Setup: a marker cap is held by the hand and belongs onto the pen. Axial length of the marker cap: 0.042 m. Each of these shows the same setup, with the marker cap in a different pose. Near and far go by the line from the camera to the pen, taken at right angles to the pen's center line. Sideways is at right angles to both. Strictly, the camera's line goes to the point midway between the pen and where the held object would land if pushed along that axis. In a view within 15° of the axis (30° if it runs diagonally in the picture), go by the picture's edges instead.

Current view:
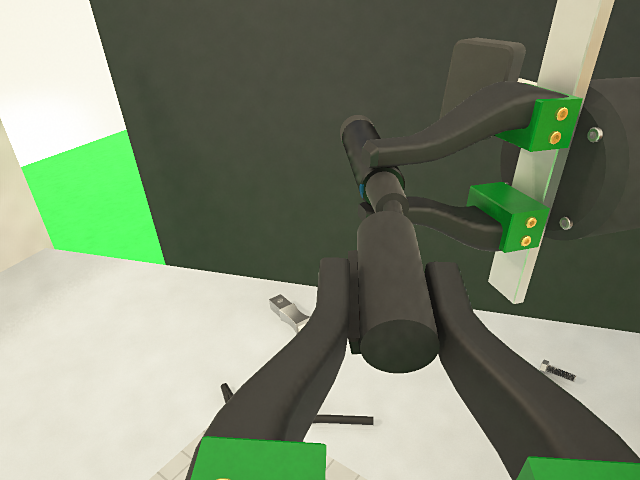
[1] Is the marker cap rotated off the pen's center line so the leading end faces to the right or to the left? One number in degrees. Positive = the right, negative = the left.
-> +8
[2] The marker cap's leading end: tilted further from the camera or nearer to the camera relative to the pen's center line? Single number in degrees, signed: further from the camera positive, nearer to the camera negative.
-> -2
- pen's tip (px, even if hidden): (399, 225)
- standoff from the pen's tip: 3.9 mm

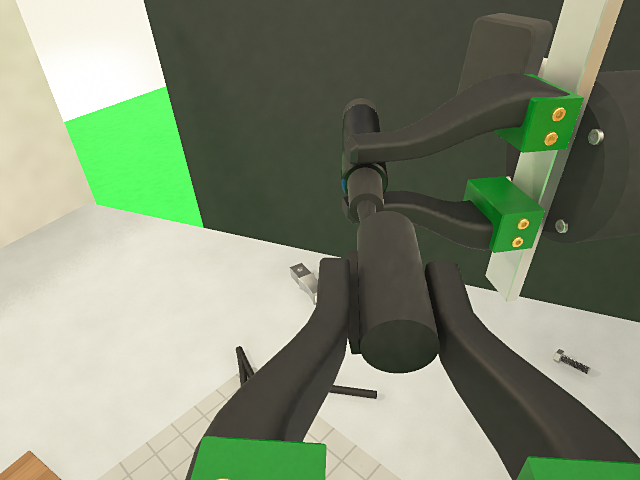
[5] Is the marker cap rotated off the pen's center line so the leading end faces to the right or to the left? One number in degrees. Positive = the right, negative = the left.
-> 0
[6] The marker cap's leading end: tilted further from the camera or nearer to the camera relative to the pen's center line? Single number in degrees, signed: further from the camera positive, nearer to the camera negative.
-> 0
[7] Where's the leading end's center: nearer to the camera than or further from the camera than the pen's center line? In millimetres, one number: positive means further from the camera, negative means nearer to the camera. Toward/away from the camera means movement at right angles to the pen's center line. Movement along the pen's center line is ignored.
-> +1.1
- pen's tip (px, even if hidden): (367, 227)
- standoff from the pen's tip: 3.0 mm

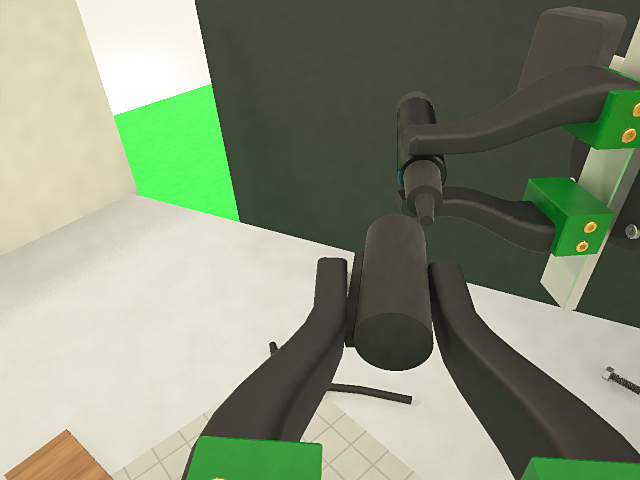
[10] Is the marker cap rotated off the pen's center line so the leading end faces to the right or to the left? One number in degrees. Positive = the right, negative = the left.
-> 0
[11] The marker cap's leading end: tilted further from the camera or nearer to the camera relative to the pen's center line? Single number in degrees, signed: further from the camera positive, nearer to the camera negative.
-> +3
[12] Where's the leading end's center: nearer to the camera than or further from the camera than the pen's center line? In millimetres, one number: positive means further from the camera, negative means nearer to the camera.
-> +4.7
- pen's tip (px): (426, 221)
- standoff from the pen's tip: 0.9 mm

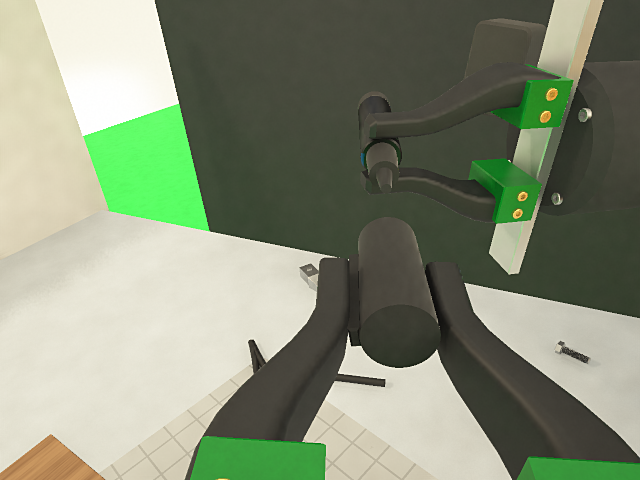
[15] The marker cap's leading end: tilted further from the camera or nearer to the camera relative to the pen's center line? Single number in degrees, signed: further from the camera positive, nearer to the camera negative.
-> +5
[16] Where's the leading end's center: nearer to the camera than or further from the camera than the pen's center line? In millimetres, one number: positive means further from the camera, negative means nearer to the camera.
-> +3.6
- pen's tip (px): (386, 188)
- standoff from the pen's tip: 27.5 mm

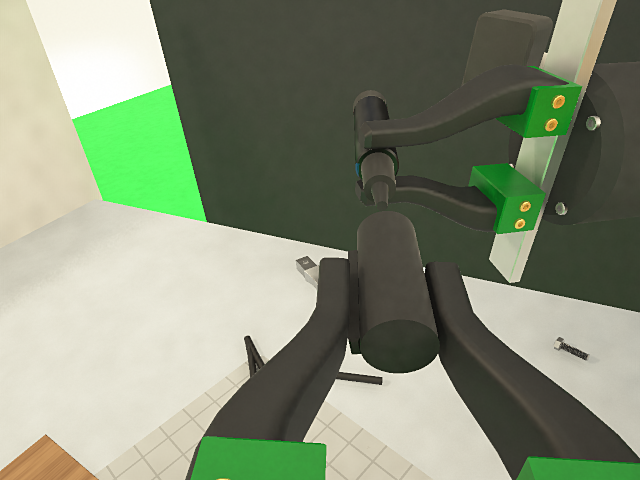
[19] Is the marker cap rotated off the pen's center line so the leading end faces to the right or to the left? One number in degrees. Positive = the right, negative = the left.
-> 0
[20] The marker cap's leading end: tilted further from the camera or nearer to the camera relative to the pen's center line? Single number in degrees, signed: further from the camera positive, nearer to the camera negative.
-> 0
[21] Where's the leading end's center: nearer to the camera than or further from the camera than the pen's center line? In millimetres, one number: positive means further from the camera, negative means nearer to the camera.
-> 0.0
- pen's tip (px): (382, 206)
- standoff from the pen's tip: 16.3 mm

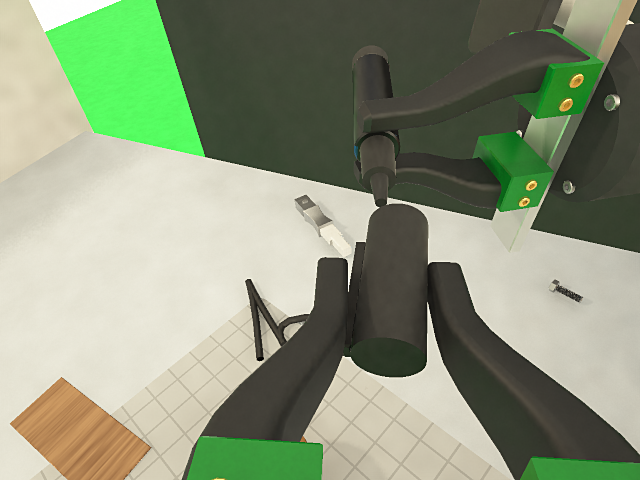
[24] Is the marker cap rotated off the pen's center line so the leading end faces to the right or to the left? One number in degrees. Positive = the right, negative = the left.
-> +7
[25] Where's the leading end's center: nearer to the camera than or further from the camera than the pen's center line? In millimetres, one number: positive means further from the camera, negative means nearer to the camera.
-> -1.1
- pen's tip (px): (381, 203)
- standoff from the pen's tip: 11.4 mm

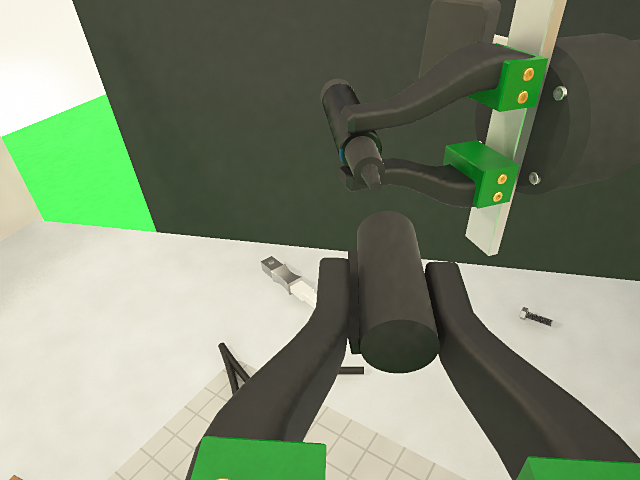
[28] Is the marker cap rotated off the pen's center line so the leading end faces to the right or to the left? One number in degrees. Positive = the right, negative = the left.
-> +8
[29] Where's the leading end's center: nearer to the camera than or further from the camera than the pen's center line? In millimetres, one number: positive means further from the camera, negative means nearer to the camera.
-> +4.4
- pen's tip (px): (375, 187)
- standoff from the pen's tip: 19.3 mm

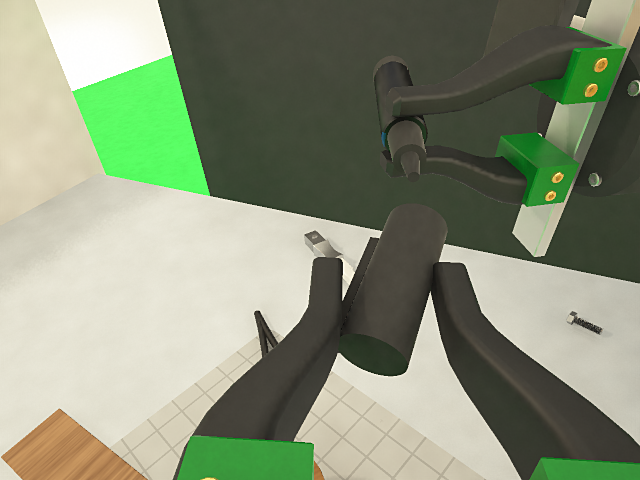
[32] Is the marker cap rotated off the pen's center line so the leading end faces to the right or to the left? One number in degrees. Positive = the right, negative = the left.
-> +21
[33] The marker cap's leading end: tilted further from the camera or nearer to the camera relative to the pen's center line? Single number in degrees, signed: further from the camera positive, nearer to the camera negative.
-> -5
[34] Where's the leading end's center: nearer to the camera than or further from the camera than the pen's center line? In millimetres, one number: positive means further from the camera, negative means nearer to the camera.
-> +4.9
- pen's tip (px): (413, 177)
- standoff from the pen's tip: 17.4 mm
